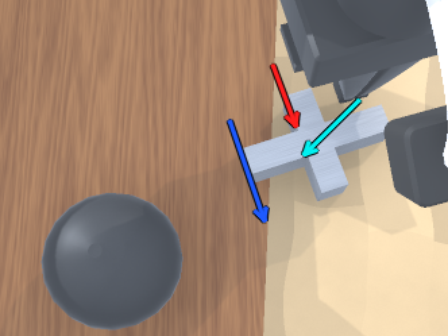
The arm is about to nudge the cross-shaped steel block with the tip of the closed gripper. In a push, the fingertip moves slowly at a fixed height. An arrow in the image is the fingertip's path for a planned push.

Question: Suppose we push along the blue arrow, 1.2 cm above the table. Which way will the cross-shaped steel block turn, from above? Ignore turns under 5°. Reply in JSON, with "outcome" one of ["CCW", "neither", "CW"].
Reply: {"outcome": "CCW"}
